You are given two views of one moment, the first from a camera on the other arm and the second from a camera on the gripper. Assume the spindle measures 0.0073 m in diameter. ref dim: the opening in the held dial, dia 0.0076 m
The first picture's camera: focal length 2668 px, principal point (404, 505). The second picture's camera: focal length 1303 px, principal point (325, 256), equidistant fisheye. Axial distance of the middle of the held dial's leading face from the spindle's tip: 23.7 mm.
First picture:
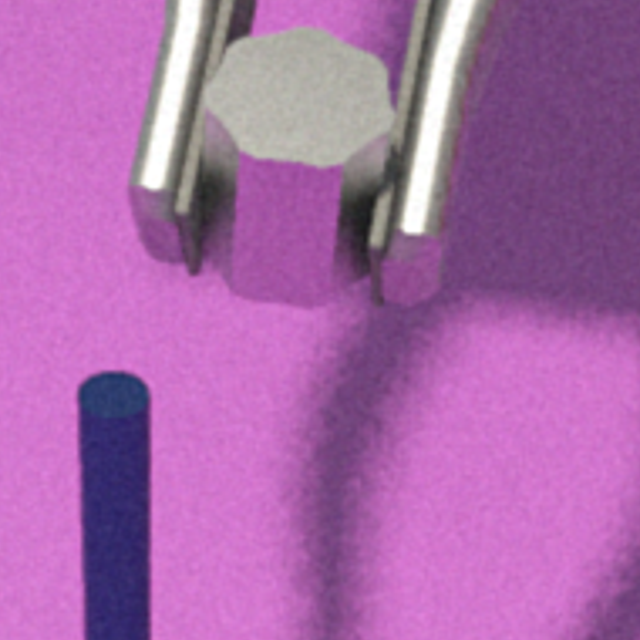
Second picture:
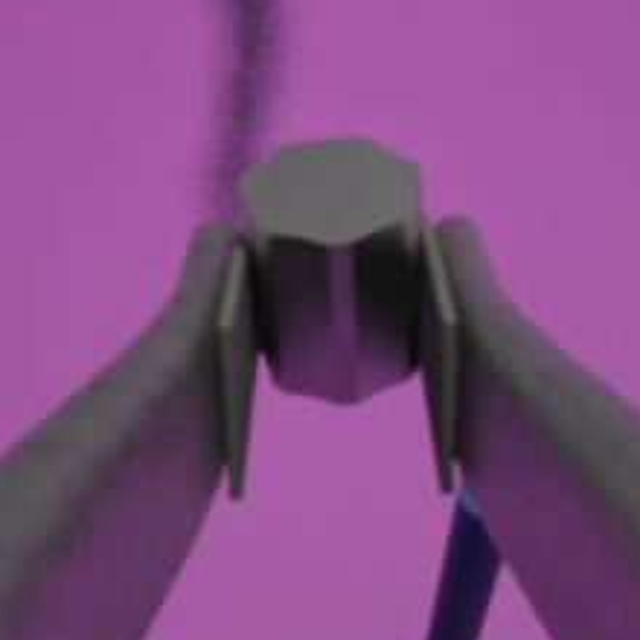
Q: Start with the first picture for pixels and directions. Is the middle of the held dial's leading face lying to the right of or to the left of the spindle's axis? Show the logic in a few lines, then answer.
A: Bottom at (288, 242), spindle at (113, 393)
Gap along the axis ≈ 23.7 mm
Pushed straight on, it lands at (280, 437)
Its miss has a component of 167.5 px right
Scale that way ≈ 10.25 px/mm
Offset = 167.5 / 10.25 = 16.3 mm
Answer: right

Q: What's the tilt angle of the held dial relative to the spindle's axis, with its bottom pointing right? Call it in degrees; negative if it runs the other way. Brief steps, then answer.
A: Bottom at (288, 242)
10 mm back along its center line: (294, 168)
If it were straight, that would be at (292, 152)
The difference has a component of 2.4 px right
At about 11.31 px/mm, that's 2.4 / 11.31 = 0.2 mm
Its upper end leans asin(0.2 / 10) = 1° that way, so its bottom points left
Answer: -1

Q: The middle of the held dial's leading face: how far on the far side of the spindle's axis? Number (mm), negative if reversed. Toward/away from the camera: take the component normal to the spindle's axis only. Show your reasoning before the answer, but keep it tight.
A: The first picture: bottom at (288, 242), spindle at (113, 393)
The second picture: bottom at (340, 347), spindle at (490, 489)
Let g be the gap along the axis, d the offset away from the first picture's camera, and s the offset to the right in the first picture
s ≈ 16.3 mm
In the first picture it looks 13.6 mm out along the axis: 0.76 g + 0.65 d - 0.03 s = 13.6
In the second picture it looks 9.8 mm out along the axis: 0.5 g - 0.76 d - 0.41 s = 9.8
Solving: g = 23.7 mm, d = -6.1 mm
Answer: -6.1

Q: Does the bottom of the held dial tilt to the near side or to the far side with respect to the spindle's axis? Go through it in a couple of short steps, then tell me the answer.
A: Bottom at (288, 242)
10 mm back along its center line: (294, 168)
If it were straight, that would be at (292, 152)
The difference has a component of 14.2 px to the near side
At about 6.62 px/mm, that's 14.2 / 6.62 = 2.1 mm
Its upper end leans asin(2.1 / 10) = 12° that way, so its bottom points to the far side
Answer: far side
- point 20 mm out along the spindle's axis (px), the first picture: (110, 230)
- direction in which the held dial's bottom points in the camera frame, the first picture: [-0.09, 0.57, 0.82]
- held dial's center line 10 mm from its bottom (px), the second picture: (336, 268)
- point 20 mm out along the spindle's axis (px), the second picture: (514, 391)
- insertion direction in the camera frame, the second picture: [-0.01, 0.63, 0.77]
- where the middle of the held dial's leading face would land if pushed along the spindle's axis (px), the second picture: (335, 469)

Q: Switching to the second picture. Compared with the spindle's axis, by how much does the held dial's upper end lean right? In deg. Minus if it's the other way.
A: -6

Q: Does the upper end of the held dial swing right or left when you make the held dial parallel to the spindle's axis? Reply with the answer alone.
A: right
